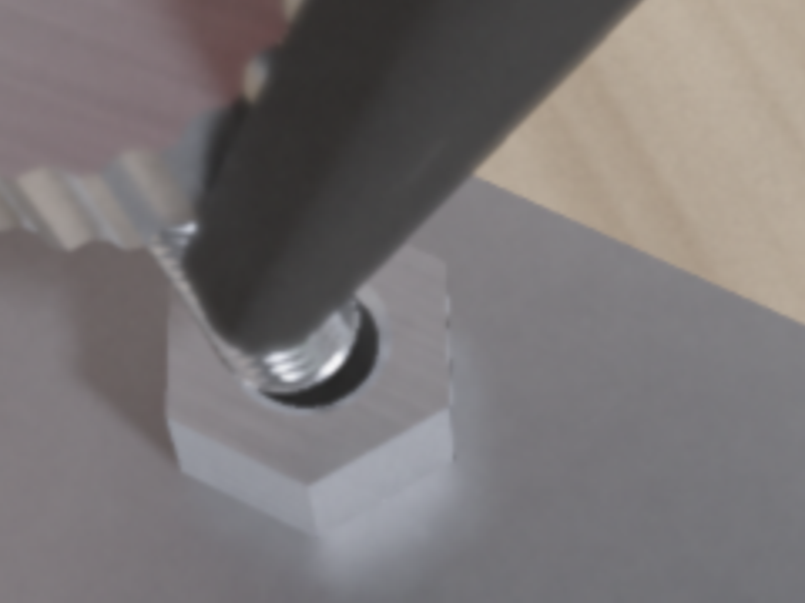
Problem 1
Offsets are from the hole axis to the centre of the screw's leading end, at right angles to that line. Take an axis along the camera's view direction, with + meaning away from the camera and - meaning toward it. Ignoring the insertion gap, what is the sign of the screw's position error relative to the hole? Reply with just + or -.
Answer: -

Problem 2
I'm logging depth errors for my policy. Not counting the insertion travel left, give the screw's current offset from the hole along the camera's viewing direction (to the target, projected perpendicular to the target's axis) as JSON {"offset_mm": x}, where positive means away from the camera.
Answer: {"offset_mm": -4.1}

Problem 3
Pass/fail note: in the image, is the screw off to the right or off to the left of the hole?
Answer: Off to the left

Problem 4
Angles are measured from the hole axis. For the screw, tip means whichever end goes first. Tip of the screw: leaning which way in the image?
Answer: Right

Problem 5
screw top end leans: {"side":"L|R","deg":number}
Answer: {"side":"L","deg":9}
